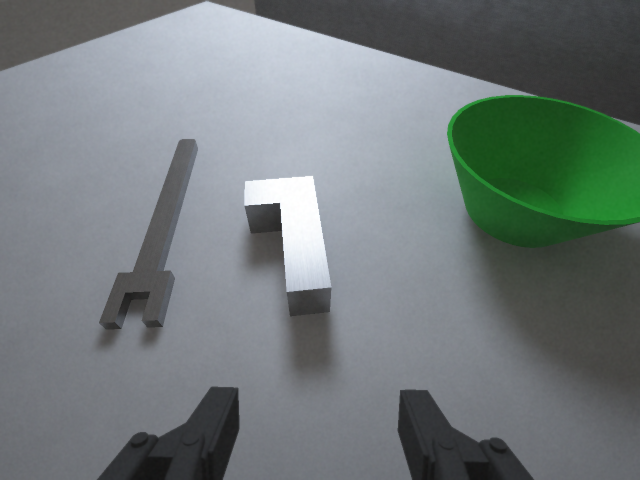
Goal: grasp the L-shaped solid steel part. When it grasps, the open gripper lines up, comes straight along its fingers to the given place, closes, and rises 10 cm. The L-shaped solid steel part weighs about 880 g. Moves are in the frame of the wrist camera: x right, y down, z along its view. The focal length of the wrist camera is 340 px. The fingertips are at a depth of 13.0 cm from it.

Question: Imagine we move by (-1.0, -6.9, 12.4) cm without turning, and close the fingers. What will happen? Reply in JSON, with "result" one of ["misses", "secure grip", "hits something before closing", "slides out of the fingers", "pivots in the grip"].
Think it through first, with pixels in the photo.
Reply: Open fingertips: (265, 234) and (346, 235)
Their height above the table: 1.6 cm
Way in: clear.
The fingers overlap it by 3.5 cm from their tips.
Width at the pads: 3.1 cm
Once gripped, the pads press on it head-on.
Weight: about 880 g
Center of mass: (294, 232)
The pads can hold that.
Answer: {"result": "secure grip"}
